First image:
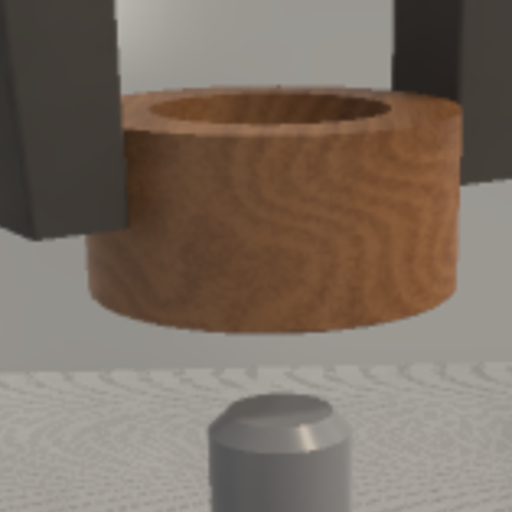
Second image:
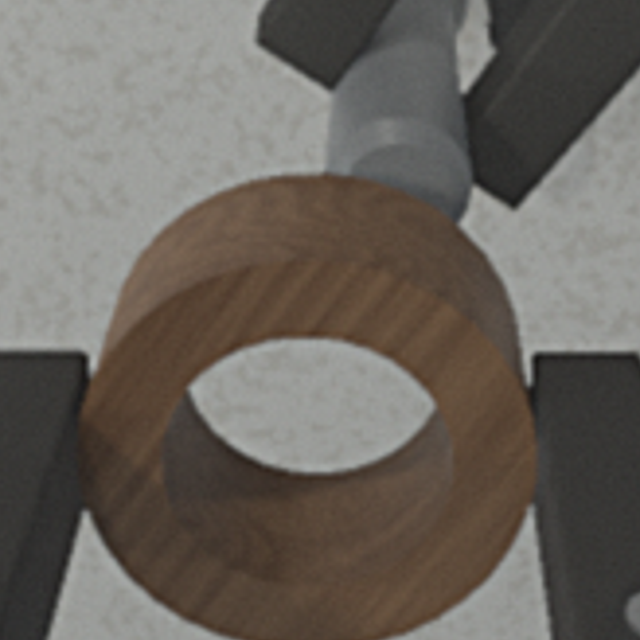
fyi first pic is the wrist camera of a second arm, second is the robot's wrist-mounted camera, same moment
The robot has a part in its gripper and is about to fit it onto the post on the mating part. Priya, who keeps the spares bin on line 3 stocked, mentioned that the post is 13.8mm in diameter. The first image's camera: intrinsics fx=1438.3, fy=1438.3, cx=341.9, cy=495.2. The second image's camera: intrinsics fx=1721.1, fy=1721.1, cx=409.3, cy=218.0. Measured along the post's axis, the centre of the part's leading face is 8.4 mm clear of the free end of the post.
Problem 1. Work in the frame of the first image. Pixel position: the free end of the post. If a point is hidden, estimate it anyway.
(279, 409)
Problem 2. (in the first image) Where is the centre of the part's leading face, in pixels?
(273, 285)
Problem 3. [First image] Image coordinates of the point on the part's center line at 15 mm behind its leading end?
(271, 134)
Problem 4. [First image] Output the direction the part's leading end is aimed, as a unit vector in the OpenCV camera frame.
[0.00, 0.93, 0.38]
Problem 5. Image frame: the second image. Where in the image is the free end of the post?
(397, 195)
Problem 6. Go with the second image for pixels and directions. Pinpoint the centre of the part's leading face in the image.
(315, 360)
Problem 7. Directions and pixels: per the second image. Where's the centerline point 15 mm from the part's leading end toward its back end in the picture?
(308, 450)
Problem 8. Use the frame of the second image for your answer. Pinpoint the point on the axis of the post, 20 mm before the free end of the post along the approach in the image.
(399, 294)
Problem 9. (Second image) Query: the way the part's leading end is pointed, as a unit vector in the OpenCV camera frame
[-0.01, -0.41, 0.91]
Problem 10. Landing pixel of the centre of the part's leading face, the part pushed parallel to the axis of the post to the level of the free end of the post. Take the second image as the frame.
(318, 317)
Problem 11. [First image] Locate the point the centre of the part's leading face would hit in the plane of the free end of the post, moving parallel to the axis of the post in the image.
(275, 364)
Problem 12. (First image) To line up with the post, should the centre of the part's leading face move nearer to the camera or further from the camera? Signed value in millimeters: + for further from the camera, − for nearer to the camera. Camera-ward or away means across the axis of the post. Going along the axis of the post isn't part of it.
-14.6
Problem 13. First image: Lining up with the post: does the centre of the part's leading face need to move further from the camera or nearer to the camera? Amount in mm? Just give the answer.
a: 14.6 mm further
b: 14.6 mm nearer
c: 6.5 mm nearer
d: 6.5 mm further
b
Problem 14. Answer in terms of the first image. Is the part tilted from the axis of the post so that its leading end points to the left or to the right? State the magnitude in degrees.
0 degrees
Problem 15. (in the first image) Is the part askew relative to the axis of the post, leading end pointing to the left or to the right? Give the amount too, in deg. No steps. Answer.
0 degrees
